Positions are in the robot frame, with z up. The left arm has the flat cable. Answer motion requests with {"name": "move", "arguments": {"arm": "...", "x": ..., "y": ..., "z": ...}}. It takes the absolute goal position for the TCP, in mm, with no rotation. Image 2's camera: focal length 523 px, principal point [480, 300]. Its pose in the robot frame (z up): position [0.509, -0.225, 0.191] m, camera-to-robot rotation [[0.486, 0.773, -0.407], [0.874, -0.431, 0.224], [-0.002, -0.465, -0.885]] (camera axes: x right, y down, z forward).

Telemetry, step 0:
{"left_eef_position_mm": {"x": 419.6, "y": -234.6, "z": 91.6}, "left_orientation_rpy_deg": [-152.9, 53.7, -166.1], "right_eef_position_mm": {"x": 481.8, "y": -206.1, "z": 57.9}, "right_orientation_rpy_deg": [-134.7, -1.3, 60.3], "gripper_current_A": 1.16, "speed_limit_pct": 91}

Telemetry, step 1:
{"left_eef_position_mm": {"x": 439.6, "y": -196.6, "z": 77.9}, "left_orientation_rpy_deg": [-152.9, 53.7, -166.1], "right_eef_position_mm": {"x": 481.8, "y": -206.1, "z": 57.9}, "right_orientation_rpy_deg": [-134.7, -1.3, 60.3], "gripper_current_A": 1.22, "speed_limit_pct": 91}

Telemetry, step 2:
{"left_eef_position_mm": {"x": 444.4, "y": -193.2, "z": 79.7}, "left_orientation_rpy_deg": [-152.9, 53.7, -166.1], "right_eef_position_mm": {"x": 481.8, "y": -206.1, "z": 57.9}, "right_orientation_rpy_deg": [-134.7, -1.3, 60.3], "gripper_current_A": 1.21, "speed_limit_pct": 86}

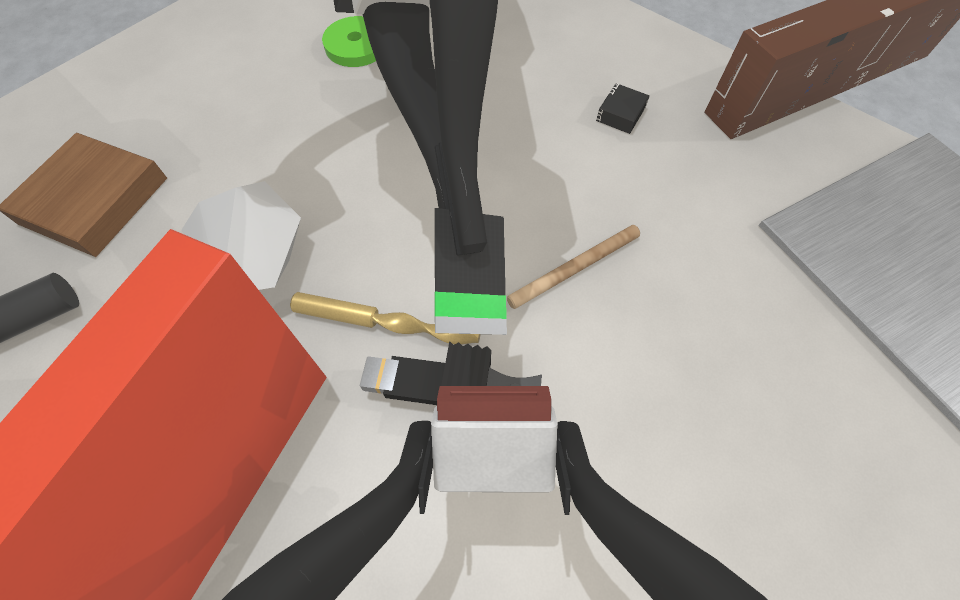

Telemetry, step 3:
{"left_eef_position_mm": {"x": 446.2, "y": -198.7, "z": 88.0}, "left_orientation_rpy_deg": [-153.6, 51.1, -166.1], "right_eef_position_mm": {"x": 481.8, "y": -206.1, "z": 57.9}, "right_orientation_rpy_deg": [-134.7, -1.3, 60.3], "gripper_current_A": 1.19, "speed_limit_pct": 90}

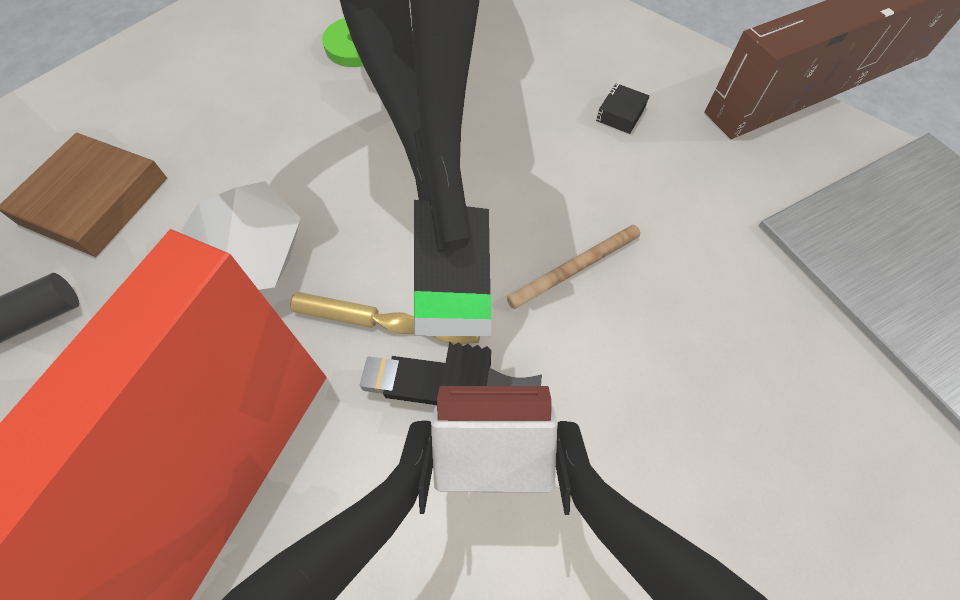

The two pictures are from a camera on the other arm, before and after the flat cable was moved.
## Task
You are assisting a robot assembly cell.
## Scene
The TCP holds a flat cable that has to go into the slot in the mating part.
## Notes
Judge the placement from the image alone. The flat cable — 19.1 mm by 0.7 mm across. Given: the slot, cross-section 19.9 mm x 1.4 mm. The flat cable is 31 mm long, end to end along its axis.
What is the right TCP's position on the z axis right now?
57.9
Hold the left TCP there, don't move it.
{"name": "move", "arguments": {"arm": "left", "x": 446.2, "y": -198.7, "z": 88.0}}
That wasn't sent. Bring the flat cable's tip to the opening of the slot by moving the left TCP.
{"name": "move", "arguments": {"arm": "left", "x": 460.7, "y": -196.2, "z": 81.0}}
